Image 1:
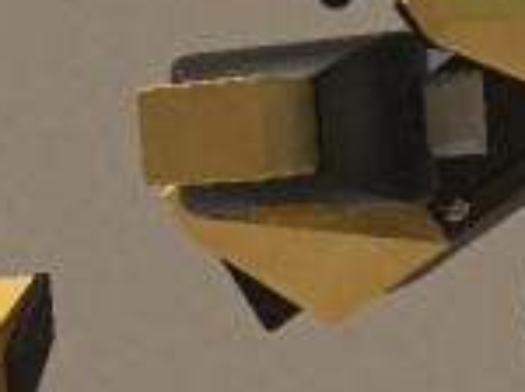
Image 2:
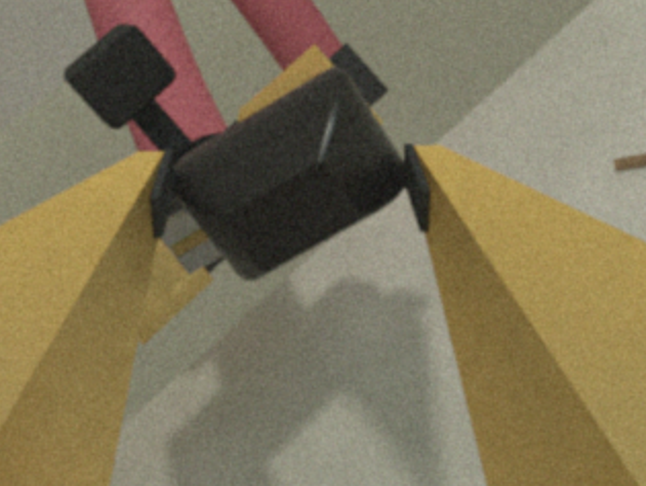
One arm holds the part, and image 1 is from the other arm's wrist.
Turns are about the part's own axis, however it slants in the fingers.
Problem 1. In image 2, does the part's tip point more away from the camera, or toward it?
away
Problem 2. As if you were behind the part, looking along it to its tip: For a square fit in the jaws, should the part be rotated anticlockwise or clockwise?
clockwise
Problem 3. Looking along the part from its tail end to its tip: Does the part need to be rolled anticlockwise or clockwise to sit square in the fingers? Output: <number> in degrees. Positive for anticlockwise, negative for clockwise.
-31
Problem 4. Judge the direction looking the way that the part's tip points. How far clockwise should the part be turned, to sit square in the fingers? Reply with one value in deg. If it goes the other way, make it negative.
31
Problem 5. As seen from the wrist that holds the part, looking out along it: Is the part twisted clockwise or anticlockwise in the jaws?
anticlockwise
